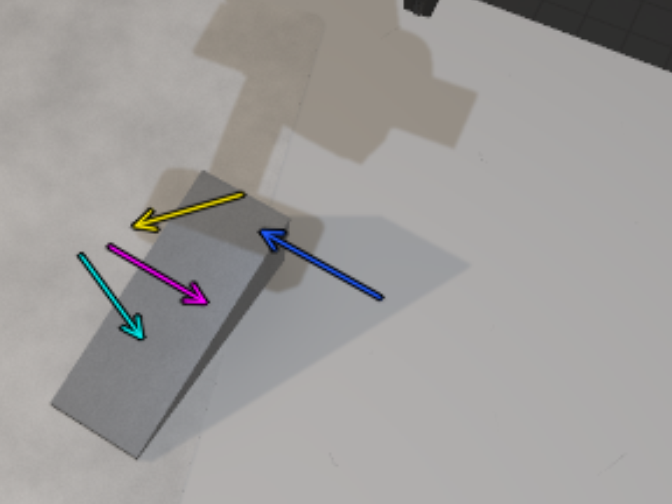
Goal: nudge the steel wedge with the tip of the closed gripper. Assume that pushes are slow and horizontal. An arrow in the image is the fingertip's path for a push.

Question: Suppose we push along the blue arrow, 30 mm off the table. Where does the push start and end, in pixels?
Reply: From (380, 297) to (262, 232)

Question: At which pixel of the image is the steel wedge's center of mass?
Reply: (191, 290)

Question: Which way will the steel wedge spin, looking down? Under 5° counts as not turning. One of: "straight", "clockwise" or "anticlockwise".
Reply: anticlockwise
